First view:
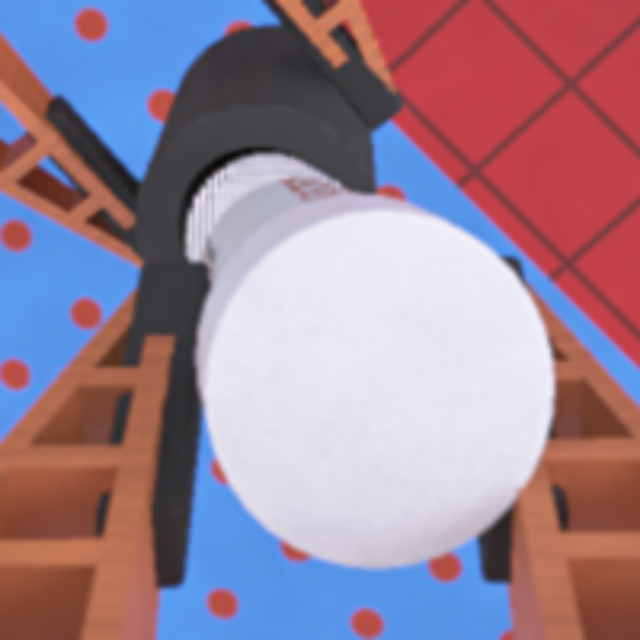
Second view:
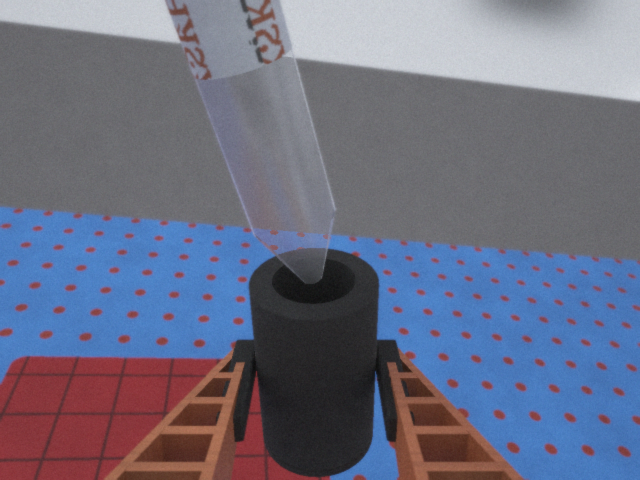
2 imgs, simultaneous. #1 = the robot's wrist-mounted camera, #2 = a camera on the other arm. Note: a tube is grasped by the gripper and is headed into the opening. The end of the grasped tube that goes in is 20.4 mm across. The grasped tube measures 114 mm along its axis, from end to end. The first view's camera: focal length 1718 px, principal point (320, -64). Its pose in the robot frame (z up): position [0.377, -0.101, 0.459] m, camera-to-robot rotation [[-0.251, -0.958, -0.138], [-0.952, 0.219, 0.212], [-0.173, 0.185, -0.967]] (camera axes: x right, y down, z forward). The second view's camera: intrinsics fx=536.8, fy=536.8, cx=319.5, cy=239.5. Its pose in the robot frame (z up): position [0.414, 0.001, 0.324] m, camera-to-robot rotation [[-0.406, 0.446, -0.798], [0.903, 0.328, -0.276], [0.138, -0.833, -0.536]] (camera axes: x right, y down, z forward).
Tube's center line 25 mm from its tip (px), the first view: (272, 243)
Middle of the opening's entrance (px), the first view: (257, 223)
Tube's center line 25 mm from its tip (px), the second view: (285, 194)
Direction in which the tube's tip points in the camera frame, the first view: [-0.11, 0.06, 0.99]
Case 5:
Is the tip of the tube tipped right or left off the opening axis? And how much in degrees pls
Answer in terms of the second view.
13° right
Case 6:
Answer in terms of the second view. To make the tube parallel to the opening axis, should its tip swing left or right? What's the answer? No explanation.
Left
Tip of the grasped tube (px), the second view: (312, 277)
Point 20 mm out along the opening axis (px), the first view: (250, 273)
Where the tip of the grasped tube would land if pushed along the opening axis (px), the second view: (312, 280)
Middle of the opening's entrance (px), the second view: (313, 279)
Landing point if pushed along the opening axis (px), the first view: (257, 220)
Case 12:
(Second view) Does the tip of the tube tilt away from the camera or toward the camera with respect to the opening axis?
Away
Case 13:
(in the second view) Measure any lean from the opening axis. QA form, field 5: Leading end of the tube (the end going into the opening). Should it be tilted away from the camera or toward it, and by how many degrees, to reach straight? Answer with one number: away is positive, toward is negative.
-5°
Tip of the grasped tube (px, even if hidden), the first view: (256, 222)
